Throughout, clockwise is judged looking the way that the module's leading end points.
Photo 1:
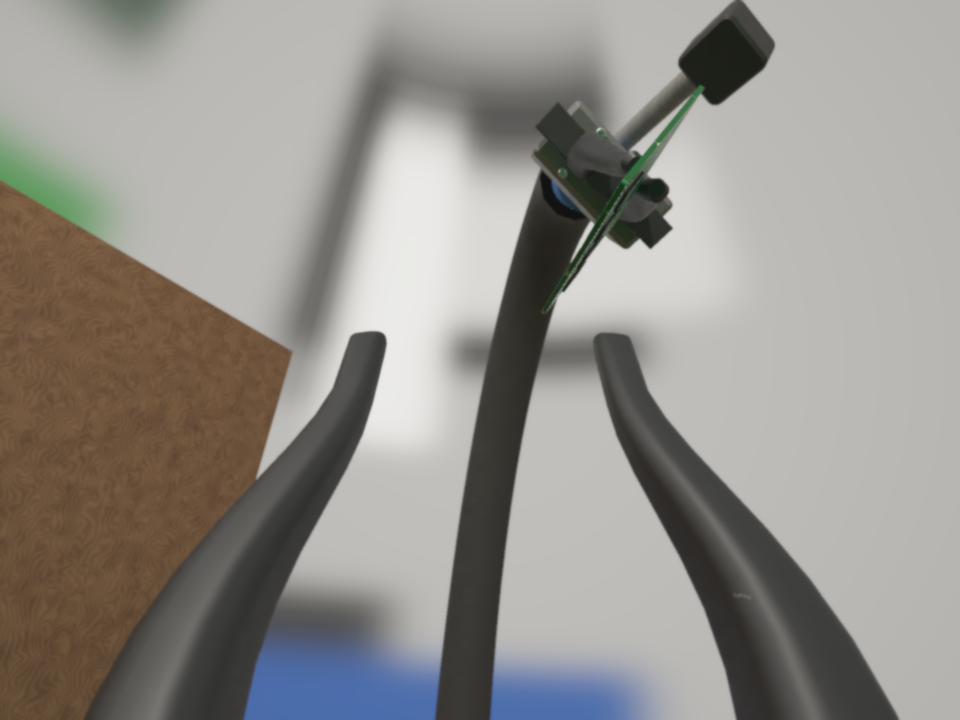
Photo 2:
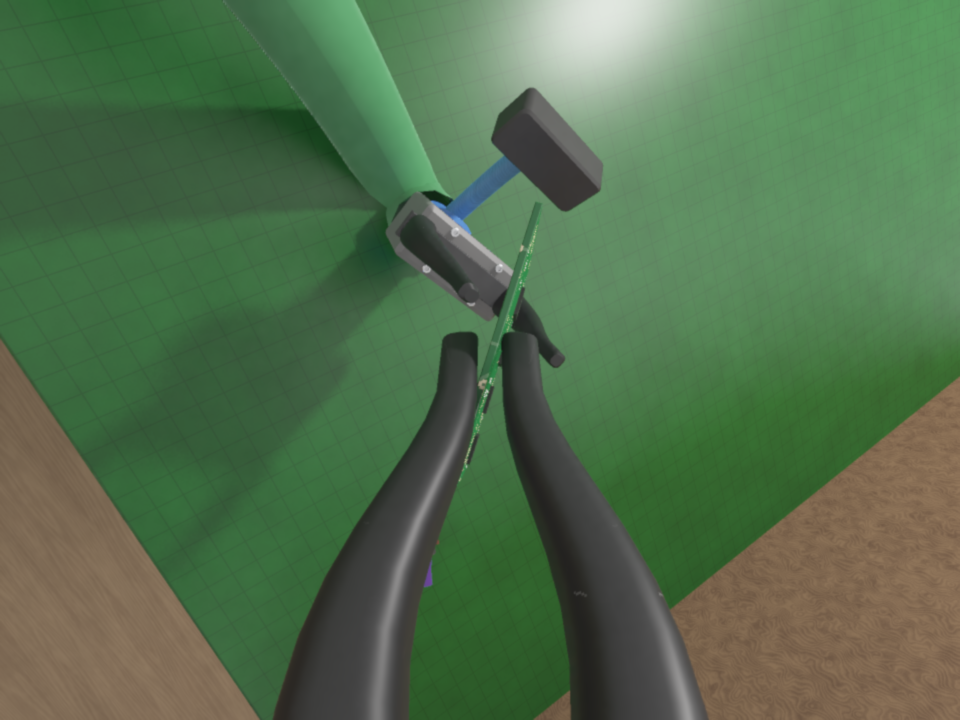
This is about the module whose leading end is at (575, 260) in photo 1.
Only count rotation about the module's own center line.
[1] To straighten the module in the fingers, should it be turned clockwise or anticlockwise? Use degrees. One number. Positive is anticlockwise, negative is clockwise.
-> 17.2

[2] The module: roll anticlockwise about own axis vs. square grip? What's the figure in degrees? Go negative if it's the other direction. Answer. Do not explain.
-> -17.2
